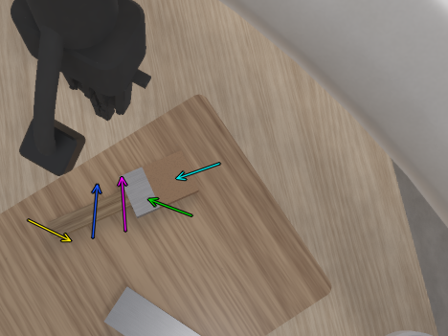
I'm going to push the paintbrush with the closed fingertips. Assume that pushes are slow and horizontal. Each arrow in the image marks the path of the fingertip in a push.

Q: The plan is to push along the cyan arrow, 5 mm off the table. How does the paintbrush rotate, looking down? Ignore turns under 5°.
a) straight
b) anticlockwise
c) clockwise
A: a
